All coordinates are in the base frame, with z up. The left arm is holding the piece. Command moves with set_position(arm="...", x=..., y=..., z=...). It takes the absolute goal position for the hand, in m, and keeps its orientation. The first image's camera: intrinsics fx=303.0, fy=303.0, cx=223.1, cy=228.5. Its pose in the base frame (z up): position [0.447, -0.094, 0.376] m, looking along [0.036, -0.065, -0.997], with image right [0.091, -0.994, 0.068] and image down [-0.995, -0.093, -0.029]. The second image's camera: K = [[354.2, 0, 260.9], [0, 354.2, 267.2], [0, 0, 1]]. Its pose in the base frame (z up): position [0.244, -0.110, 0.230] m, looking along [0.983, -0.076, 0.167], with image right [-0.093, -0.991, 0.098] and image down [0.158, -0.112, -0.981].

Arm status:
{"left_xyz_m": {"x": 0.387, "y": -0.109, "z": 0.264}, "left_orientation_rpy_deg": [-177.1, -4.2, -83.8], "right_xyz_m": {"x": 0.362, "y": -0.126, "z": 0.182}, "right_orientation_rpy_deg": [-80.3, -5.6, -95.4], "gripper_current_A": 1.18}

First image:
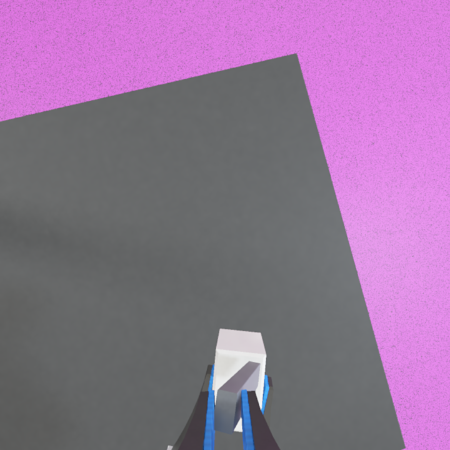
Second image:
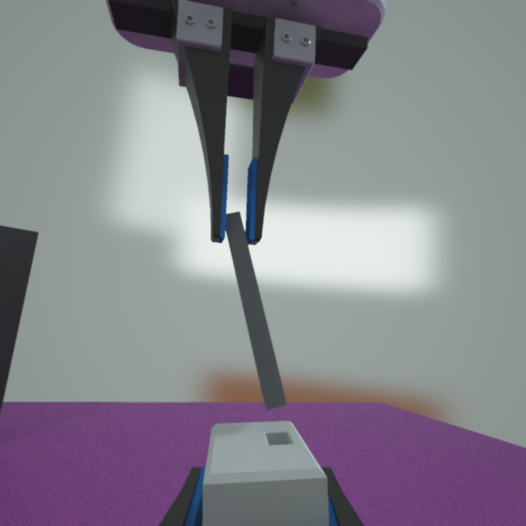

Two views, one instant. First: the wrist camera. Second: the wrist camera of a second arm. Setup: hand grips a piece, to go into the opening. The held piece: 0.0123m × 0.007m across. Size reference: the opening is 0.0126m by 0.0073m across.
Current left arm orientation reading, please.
[-177.1, -4.2, -83.8]

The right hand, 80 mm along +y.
set_position(arm="right", x=0.362, y=-0.046, z=0.182)
